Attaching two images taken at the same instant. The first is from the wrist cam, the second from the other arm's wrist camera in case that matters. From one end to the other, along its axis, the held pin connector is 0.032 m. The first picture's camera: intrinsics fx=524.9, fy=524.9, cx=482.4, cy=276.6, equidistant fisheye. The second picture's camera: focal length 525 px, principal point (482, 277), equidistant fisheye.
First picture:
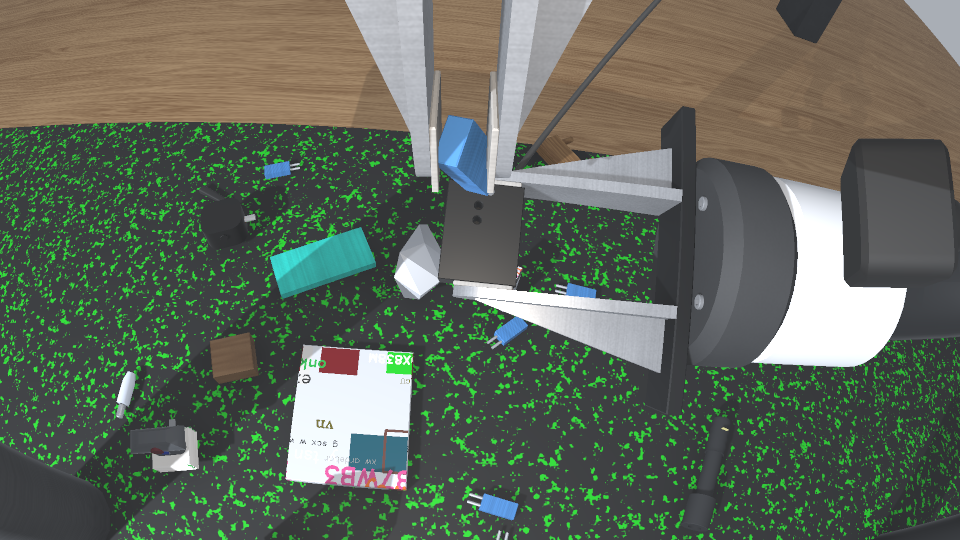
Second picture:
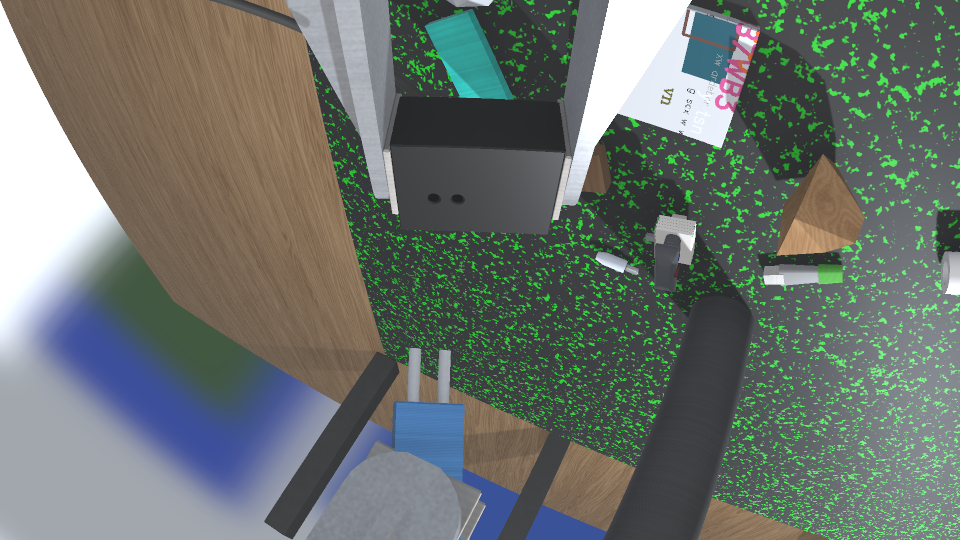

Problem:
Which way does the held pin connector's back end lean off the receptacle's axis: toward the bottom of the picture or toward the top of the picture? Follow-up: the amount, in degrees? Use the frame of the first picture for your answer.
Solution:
up, 2°

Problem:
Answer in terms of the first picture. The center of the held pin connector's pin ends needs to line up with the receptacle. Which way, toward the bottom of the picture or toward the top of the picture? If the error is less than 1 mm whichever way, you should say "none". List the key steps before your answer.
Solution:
Leading end at (493, 183), receptacle at (477, 212)
Gap along the axis ≈ 36.9 mm
Pushed straight in, it lands at (486, 212)
Its miss has a component of 0.2 px toward the top of the picture
Scale that way ≈ 2.88 px/mm
Offset = 0.2 / 2.88 = 0.1 mm
So: none

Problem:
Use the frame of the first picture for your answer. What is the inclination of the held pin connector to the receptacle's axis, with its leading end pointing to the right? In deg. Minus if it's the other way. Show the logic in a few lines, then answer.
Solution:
Leading end at (493, 183)
30 mm back along its center line: (455, 143)
If it were straight, that would be at (502, 145)
The difference has a component of 46.1 px to the left
At about 4.64 px/mm, that's 46.1 / 4.64 = 9.9 mm
Its back end leans asin(9.9 / 30) = 19° that way, so its leading end points to the right
So: +19

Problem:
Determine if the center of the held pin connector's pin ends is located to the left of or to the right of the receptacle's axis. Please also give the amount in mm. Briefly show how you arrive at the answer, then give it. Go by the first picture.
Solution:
Leading end at (493, 183), receptacle at (477, 212)
Gap along the axis ≈ 36.9 mm
Pushed straight in, it lands at (486, 212)
Its miss has a component of 9.0 px to the right
Scale that way ≈ 2.96 px/mm
Offset = 9.0 / 2.96 = 3.0 mm
So: right, 3.0 mm

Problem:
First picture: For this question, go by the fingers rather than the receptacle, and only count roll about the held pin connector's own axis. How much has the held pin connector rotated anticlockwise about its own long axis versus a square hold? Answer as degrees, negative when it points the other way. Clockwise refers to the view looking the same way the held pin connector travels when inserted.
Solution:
-18

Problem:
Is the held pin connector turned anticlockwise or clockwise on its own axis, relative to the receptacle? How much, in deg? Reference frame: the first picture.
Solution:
clockwise, 13°

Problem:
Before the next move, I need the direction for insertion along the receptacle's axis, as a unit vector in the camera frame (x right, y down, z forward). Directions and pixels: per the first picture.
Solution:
[-0.04, 0.09, 0.99]

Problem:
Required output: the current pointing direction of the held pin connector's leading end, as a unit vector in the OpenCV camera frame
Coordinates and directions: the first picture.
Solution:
[0.29, 0.12, 0.95]

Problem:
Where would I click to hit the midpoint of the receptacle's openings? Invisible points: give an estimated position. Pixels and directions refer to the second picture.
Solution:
(445, 199)

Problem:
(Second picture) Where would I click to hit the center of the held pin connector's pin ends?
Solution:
(430, 349)

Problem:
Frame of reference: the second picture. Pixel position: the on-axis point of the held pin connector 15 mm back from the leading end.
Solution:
(426, 438)

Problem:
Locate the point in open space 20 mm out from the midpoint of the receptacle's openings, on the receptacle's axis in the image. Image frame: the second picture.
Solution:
(439, 277)

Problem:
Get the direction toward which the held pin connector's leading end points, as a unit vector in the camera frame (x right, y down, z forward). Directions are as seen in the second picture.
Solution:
[0.03, -0.97, 0.25]

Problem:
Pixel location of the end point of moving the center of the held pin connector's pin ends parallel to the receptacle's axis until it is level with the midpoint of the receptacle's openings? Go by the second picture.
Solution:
(443, 189)

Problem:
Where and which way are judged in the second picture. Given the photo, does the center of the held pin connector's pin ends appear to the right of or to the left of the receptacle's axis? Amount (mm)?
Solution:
left, 0.6 mm

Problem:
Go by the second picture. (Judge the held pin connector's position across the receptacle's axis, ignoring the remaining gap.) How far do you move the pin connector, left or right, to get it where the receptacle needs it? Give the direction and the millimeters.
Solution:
0.6 mm right

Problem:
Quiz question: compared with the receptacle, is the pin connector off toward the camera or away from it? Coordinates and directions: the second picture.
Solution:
Toward it

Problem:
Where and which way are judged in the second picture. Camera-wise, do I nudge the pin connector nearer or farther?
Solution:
farther
